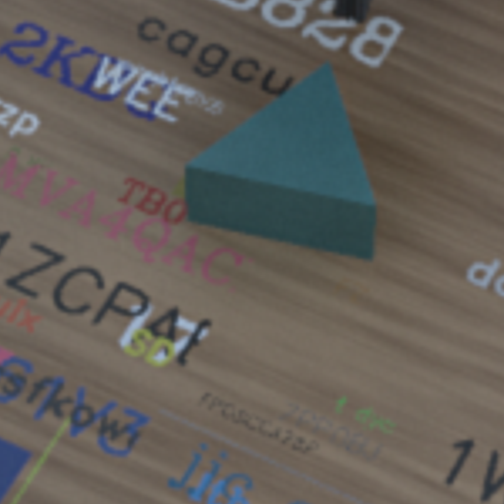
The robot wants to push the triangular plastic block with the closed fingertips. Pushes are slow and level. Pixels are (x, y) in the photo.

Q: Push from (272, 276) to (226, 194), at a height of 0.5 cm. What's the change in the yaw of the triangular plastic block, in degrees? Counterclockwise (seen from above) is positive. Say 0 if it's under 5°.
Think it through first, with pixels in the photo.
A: In the photo, it goes mostly up.
The center of mass is at (296, 171). Projected to the push's height, it's at (295, 190).
The push's line passes left of the center of mass.
Pushing up, left of the center of mass, turns it clockwise.
Answer: -34
